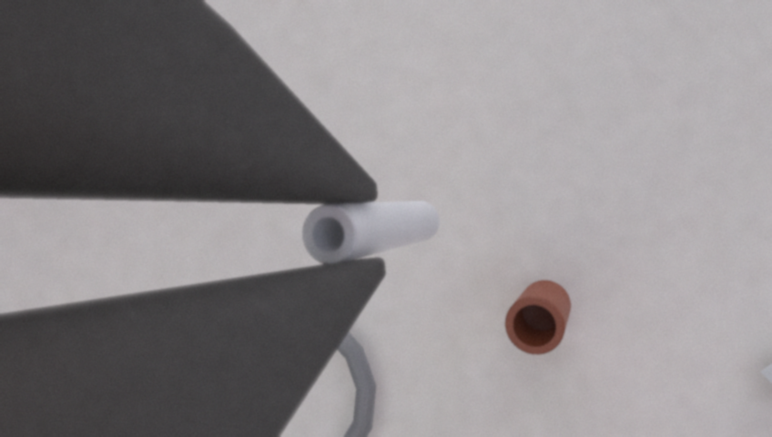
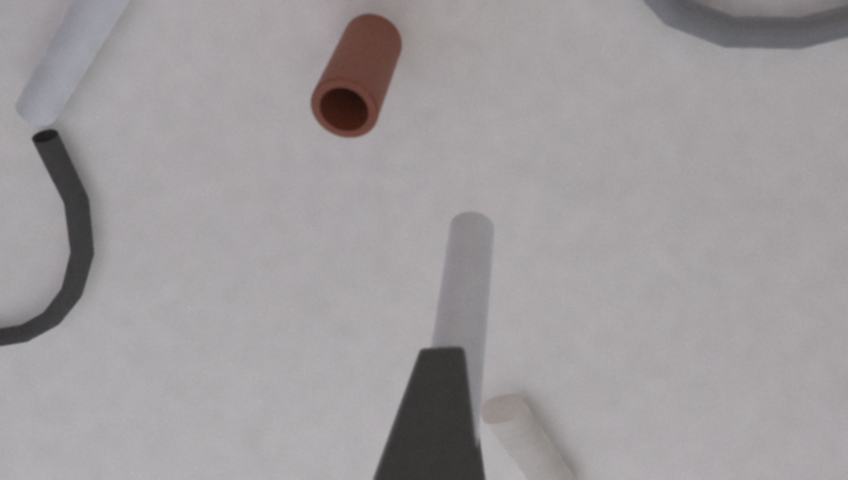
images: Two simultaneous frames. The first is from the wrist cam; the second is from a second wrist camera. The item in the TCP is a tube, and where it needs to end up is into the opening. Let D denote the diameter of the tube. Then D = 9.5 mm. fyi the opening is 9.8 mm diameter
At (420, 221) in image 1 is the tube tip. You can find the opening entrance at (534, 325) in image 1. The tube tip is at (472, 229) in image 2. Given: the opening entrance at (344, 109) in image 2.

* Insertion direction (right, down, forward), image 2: [0.13, -0.66, 0.74]
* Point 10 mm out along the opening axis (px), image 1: (529, 335)
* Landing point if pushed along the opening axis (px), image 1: (426, 220)
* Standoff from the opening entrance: 0.0058 m
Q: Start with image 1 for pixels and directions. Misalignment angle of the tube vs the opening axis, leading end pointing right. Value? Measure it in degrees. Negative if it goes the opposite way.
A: 0.1
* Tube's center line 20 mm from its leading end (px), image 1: (391, 225)
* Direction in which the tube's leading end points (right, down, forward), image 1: [0.33, -0.03, 0.94]
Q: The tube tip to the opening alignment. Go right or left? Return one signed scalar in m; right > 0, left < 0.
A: 0.0258
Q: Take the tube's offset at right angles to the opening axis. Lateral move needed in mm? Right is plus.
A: 25.8 mm
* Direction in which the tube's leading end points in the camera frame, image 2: [0.12, -0.66, 0.74]
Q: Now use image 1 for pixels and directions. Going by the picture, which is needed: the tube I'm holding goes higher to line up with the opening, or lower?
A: lower
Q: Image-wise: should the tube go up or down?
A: Down
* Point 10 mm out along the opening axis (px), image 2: (332, 138)
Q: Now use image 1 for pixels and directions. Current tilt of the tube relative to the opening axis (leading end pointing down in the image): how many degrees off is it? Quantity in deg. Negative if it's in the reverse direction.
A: -0.4
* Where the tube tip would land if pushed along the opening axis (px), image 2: (474, 211)
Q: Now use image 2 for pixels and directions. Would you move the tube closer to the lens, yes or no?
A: Yes
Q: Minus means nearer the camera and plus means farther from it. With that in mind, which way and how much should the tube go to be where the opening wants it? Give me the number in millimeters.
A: -16.9 mm
